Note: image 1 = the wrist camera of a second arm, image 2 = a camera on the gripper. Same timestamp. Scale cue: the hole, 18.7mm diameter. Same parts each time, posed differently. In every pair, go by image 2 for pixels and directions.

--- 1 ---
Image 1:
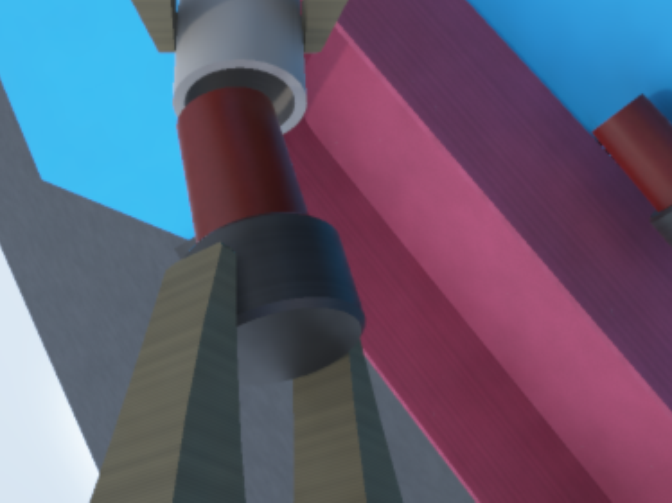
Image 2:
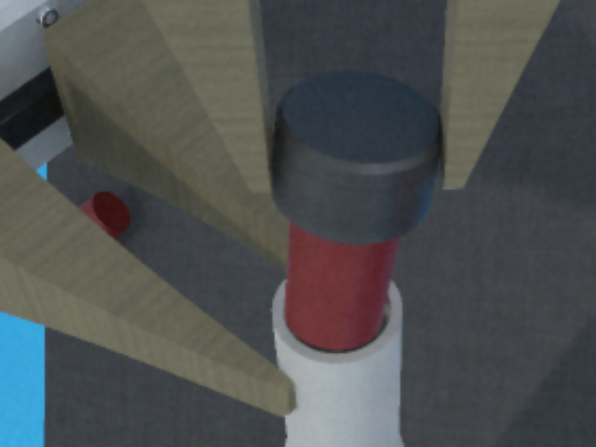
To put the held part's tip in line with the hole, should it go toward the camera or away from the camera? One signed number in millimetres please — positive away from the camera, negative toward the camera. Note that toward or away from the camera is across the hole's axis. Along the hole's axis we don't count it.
3
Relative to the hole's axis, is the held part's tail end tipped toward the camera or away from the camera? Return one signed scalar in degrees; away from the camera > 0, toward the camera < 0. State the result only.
8.6
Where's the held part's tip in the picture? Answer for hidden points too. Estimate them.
(333, 312)
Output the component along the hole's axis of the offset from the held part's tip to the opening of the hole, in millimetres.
2

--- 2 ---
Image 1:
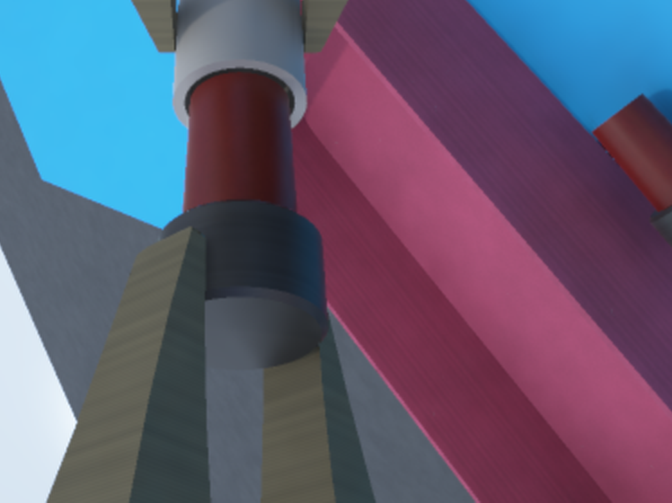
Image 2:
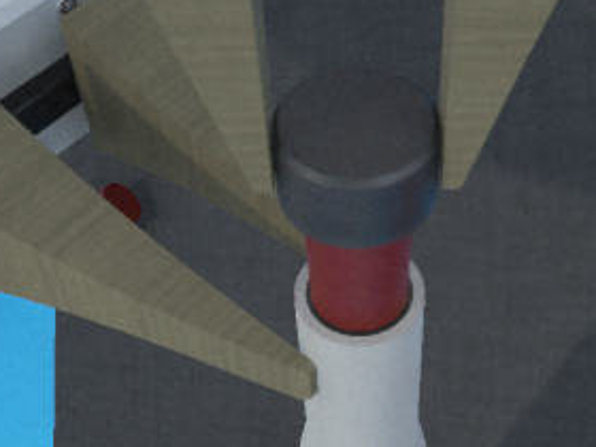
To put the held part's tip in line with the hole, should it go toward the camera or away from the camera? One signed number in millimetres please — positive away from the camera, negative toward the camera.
0
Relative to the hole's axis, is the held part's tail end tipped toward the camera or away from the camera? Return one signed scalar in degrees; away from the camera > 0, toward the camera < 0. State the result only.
0.0
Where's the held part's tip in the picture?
(359, 291)
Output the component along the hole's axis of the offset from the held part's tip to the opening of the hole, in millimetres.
0

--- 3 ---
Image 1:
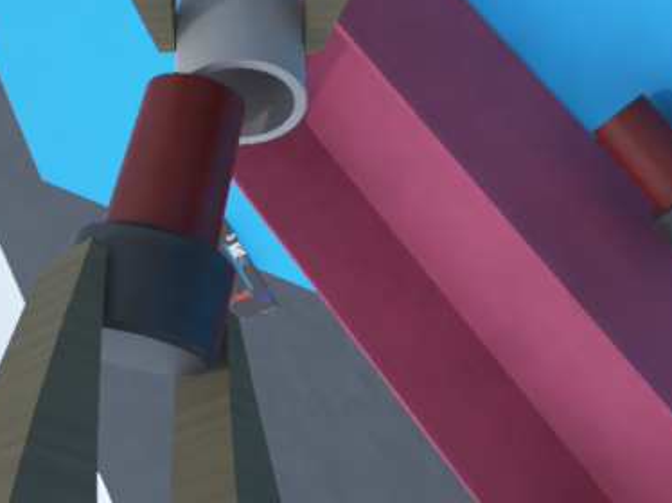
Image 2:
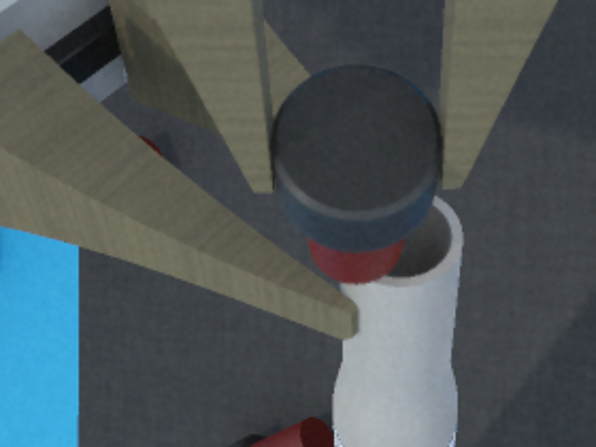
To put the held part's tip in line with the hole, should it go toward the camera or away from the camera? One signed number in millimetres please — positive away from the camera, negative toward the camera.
3
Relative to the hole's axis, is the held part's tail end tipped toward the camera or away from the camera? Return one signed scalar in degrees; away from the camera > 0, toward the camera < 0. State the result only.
-16.0
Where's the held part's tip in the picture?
(356, 239)
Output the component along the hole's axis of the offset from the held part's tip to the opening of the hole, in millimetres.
2

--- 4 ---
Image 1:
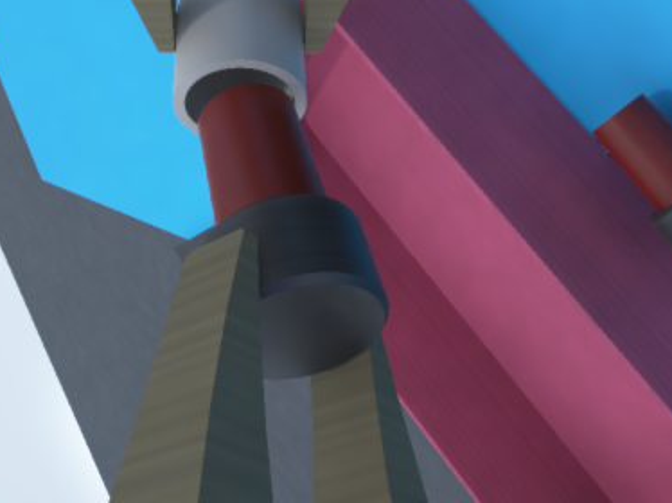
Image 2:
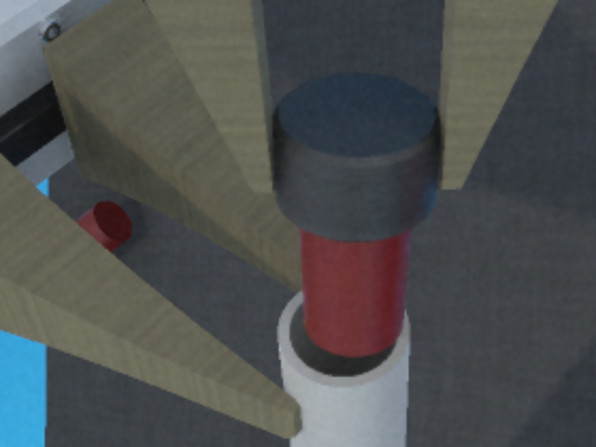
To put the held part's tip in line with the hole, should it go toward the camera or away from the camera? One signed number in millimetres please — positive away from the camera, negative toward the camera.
0
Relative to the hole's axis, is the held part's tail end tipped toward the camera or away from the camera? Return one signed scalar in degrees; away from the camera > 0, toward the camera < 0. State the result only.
12.1
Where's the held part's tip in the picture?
(354, 321)
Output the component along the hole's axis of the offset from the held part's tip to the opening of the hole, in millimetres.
2

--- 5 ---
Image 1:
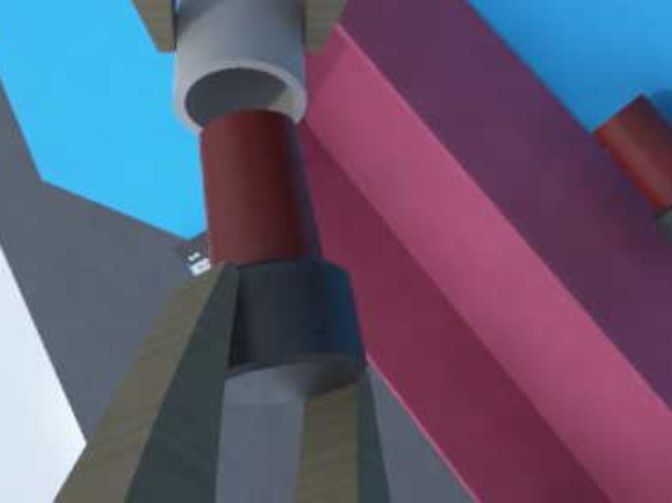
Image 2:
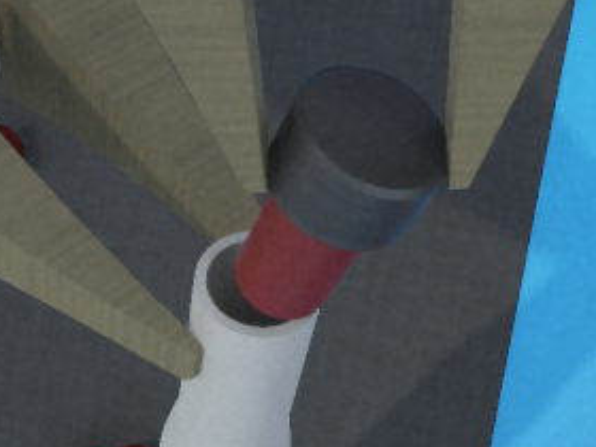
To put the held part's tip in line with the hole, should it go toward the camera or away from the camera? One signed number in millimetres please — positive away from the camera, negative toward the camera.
1
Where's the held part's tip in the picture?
(281, 277)
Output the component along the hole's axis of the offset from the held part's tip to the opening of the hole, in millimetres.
4
